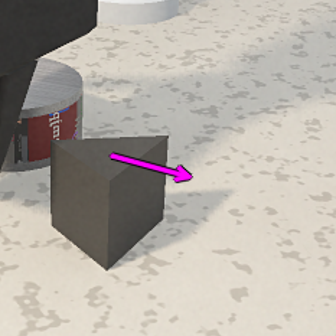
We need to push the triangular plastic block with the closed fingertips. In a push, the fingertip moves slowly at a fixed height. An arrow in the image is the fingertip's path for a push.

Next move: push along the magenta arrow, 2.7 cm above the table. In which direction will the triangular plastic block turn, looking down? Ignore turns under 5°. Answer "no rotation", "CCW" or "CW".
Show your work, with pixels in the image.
The push goes from (112, 155) to (188, 176).
In the image, it goes mostly right.
The center of mass is at (108, 195). Projected to the push's height, it's at (109, 185).
The push's line passes above the center of mass.
Pushing right, above the center of mass, turns it clockwise.
Answer: CW
